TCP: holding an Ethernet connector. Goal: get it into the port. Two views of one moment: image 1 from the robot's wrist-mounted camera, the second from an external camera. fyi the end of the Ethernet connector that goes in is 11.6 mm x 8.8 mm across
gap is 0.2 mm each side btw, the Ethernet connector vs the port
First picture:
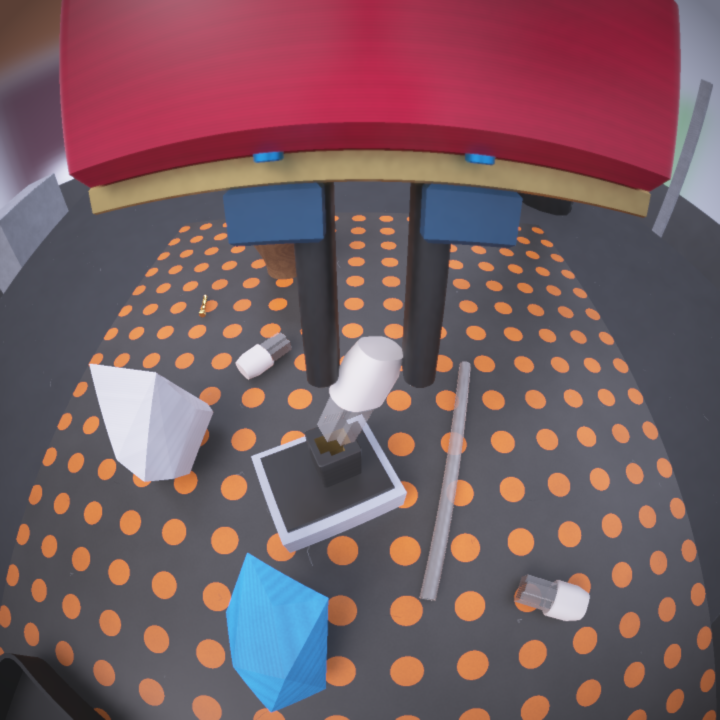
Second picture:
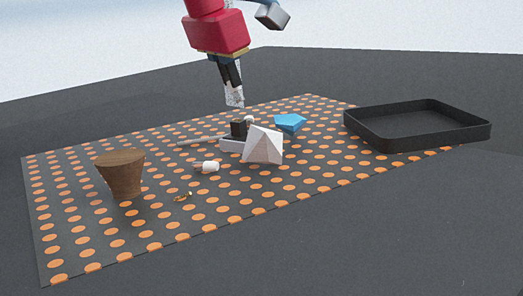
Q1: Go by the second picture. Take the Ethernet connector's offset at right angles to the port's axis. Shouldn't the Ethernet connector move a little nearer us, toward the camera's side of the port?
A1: Yes

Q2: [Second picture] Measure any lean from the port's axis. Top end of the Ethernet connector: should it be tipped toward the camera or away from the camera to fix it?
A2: toward

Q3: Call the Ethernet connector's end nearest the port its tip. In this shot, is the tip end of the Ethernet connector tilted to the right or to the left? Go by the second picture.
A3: It's tilted to the right.

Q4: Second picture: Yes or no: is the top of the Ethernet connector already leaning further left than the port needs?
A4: yes
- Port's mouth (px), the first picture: (332, 440)
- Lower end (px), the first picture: (338, 430)
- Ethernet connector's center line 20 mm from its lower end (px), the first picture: (363, 383)
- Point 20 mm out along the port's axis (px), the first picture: (327, 411)
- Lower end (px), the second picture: (240, 101)
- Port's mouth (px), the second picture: (237, 120)
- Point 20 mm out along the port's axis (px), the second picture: (236, 106)
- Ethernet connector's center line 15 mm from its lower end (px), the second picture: (236, 91)
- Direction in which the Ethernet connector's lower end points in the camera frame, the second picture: [0.43, 0.90, 0.07]
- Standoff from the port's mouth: 23.9 mm
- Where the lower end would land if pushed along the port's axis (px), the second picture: (242, 118)
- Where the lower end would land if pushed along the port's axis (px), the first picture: (342, 463)

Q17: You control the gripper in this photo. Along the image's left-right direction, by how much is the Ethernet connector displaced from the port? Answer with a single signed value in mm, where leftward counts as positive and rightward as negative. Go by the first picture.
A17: -2.4 mm

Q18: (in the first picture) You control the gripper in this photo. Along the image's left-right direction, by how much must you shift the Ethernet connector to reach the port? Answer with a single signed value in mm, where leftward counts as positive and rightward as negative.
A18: +2.4 mm
